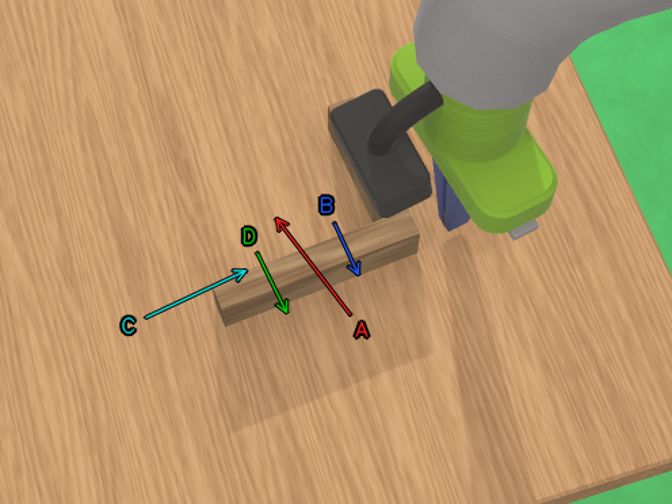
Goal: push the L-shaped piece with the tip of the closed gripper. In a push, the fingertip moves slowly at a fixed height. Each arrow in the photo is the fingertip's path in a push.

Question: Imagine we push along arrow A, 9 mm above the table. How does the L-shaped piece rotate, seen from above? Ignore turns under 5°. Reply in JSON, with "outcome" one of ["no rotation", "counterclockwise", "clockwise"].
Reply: {"outcome": "clockwise"}
